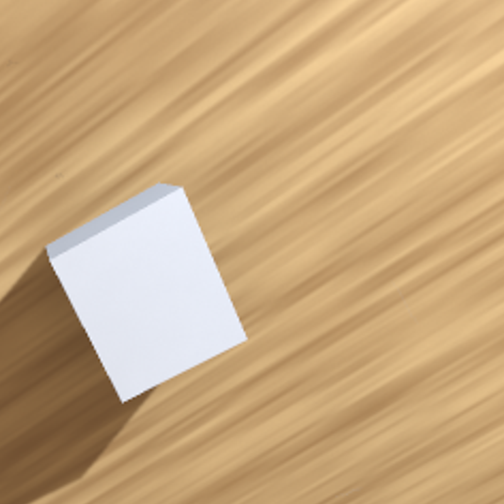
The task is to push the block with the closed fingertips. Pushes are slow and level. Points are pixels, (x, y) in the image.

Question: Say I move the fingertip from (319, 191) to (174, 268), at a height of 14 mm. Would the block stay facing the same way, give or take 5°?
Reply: Yes
